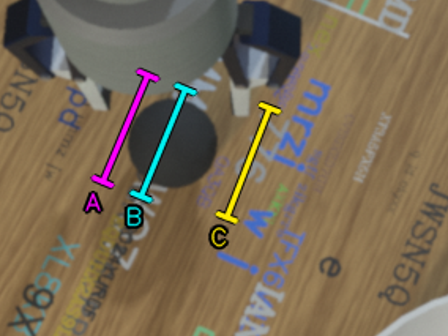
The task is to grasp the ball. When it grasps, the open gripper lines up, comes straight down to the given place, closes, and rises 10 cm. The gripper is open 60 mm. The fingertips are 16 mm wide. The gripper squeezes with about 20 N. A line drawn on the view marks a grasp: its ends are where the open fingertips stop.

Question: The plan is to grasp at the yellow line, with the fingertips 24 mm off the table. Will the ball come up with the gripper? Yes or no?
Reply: No
